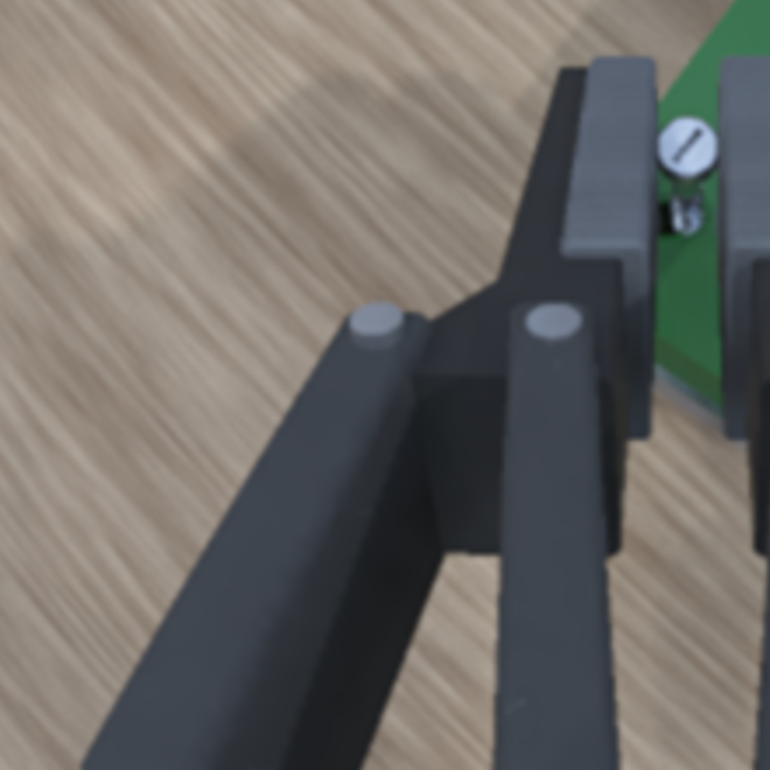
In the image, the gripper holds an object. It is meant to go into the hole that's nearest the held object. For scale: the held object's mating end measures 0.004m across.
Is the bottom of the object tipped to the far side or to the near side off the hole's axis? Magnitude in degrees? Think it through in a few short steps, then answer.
If it were straight, the object would be seen about 16° from end-on
It's seen about 17° from end-on
Its top leans 17 - 16 = 1° to the far side, so its bottom points to the near side
Answer: 1 degree to the near side
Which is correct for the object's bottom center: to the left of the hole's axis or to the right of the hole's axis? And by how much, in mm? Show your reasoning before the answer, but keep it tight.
Bottom at (687, 219), hole at (666, 216)
Gap along the axis ≈ 1.8 mm
Pushed straight in, it lands at (686, 222)
Its miss has a component of 20.8 px right
Scale that way ≈ 7.08 px/mm
Offset = 20.8 / 7.08 = 2.9 mm
Answer: 2.9 mm right
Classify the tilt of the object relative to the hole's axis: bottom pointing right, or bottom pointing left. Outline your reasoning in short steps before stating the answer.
Bottom at (687, 219)
20 mm back along its center line: (687, 173)
If it were straight, that would be at (698, 176)
The difference has a component of 10.7 px left
At about 8.02 px/mm, that's 10.7 / 8.02 = 1.3 mm
Its top leans asin(1.3 / 20) = 4° that way, so its bottom points right
Answer: right
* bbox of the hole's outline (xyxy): [648, 198, 685, 234]
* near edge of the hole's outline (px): (663, 234)
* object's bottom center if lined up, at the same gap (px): (667, 213)
